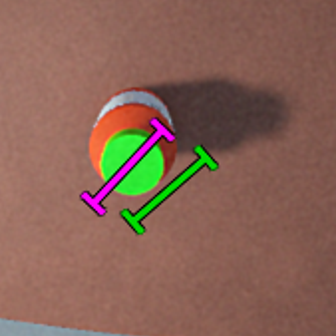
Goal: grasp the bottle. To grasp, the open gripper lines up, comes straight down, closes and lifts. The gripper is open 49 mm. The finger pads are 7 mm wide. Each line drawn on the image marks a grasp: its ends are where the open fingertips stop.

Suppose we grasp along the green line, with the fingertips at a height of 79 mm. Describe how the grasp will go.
The fingers miss it, and close on air.
